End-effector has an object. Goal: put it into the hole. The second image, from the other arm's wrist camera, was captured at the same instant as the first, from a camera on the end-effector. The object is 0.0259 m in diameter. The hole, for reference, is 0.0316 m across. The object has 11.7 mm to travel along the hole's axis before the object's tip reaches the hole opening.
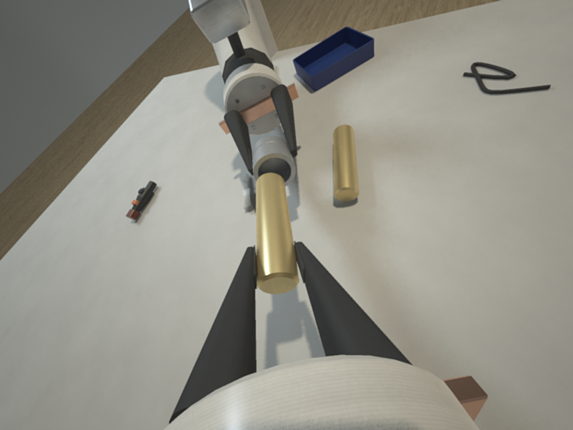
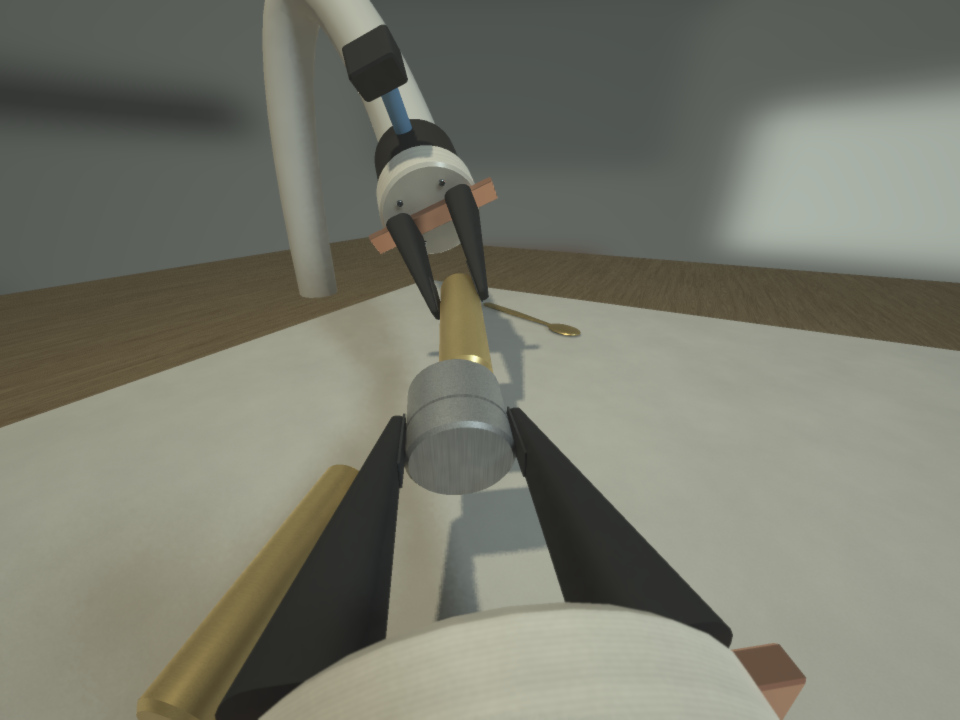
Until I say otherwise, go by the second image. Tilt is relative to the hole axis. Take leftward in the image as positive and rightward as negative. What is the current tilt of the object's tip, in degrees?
3°
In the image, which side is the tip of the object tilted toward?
Left
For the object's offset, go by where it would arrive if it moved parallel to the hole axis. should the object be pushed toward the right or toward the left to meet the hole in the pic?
toward the left
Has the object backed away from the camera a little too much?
Yes
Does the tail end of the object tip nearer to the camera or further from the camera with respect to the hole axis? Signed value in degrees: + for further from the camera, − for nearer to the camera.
1
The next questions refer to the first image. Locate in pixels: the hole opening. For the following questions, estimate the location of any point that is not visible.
[274, 172]
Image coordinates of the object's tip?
[270, 183]
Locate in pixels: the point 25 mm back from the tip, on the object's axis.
[271, 202]
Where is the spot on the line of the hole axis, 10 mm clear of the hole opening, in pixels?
[275, 178]
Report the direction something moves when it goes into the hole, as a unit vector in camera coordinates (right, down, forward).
[-0.14, -0.70, 0.70]
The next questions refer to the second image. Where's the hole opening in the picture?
[454, 396]
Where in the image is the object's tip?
[466, 380]
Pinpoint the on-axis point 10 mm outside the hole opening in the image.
[453, 381]
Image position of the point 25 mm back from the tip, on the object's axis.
[464, 350]
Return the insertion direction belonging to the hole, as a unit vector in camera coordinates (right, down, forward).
[0.12, 0.59, -0.80]
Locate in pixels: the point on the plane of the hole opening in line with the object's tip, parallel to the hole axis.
[468, 397]
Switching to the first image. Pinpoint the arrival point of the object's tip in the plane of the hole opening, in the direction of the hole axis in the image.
[269, 176]
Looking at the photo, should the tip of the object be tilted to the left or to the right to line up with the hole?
To the left.
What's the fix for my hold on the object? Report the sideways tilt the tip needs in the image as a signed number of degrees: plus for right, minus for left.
-2°
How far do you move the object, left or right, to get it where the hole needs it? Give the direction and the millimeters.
5.7 mm right
